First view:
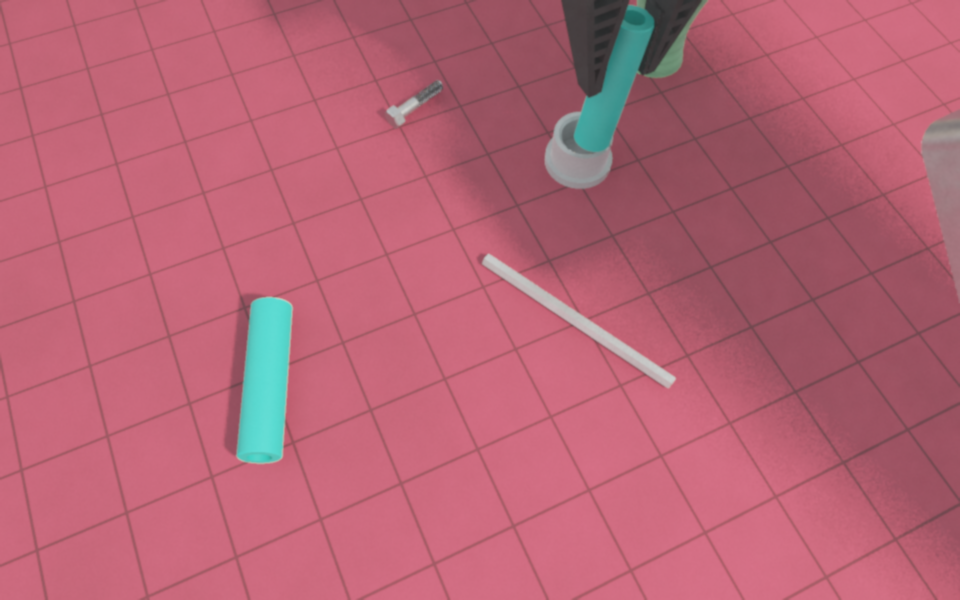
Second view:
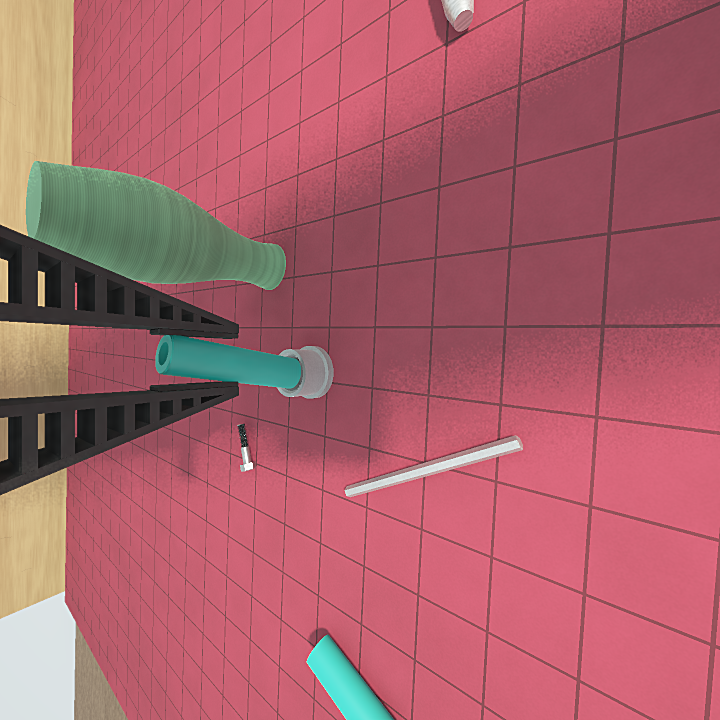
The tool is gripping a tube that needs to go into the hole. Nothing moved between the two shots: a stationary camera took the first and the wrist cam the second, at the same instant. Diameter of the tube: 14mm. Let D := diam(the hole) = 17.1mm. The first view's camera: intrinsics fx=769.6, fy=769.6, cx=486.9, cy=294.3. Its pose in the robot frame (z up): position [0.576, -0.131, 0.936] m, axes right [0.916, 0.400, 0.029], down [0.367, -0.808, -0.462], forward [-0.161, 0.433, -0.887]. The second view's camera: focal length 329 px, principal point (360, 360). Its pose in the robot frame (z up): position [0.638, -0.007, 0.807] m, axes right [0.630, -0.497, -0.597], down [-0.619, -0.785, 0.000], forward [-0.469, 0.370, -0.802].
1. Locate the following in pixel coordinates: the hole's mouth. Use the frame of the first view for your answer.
(583, 134)

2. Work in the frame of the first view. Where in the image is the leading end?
(592, 138)

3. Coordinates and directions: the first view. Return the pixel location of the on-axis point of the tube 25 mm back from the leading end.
(609, 87)

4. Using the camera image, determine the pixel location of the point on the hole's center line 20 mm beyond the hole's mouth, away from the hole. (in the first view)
(591, 99)

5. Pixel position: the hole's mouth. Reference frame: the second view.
(288, 373)

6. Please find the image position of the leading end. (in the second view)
(291, 373)

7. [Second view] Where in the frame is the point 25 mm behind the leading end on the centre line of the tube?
(241, 365)

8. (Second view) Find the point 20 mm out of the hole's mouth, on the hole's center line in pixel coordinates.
(252, 374)

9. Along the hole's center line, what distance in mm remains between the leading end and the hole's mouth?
3.2 mm

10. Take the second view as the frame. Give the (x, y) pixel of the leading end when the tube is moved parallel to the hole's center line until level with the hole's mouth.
(296, 373)

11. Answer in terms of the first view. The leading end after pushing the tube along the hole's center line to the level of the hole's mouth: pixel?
(590, 144)

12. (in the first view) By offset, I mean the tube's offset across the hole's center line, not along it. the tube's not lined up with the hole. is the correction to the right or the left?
to the left

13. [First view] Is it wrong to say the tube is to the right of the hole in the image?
No

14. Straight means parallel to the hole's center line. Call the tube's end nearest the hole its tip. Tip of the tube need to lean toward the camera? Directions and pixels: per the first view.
No

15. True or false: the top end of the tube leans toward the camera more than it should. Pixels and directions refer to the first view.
False

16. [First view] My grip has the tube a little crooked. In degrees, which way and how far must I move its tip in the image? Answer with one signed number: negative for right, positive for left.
-4.6°

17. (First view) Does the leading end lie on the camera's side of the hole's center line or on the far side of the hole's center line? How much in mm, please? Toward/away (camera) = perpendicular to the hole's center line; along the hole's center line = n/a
3.8 mm to the camera's side

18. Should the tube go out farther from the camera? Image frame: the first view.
Yes

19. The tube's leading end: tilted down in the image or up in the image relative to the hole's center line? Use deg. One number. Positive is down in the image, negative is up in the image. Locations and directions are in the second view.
9.0

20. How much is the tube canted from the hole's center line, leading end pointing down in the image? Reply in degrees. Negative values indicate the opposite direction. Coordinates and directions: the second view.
9.0

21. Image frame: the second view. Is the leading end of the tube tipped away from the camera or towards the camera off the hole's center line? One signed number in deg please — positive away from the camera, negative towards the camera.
-2.5

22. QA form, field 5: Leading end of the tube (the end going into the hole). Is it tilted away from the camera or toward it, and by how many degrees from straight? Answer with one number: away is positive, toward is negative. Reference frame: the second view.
-2.5°
